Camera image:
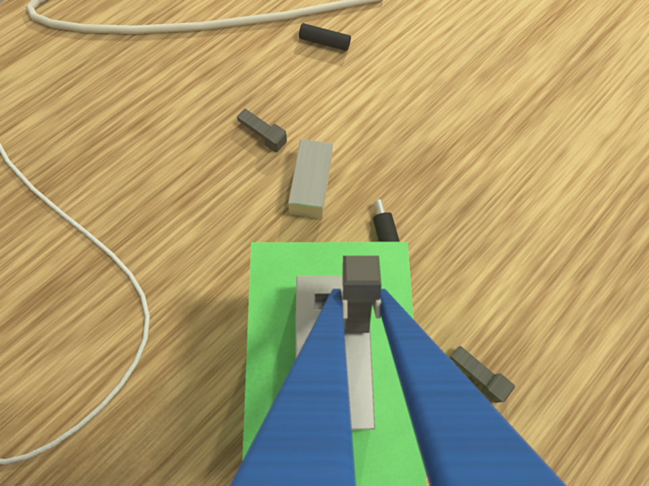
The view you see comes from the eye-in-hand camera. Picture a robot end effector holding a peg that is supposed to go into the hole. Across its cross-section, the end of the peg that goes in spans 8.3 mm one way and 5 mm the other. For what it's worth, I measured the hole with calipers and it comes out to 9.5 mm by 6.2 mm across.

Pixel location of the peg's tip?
[357, 327]
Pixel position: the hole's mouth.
[327, 301]
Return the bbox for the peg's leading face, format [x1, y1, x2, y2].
[345, 321, 369, 333]
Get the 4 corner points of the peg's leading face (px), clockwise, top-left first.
[345, 321], [368, 321], [369, 333], [346, 333]
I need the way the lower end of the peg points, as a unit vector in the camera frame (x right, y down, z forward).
[0.01, 0.65, 0.76]
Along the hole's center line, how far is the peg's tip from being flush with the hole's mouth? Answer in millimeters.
Unclear when looking along the axis: probably 0 to 11 mm. A side view would help.
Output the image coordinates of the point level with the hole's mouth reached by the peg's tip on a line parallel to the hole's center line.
[356, 328]
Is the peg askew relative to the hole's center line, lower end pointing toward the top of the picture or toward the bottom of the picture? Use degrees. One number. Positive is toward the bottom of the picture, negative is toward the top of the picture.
20
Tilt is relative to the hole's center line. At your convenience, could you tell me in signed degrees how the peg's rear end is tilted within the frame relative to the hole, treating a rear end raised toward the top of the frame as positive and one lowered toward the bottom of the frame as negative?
+20°
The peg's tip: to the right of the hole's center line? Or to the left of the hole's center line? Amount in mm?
11 mm right
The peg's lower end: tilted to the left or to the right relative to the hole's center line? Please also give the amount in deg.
2° right
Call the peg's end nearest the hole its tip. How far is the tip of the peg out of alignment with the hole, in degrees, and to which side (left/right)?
2 degrees, right
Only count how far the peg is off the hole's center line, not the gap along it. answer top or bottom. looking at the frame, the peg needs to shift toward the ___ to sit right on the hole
top
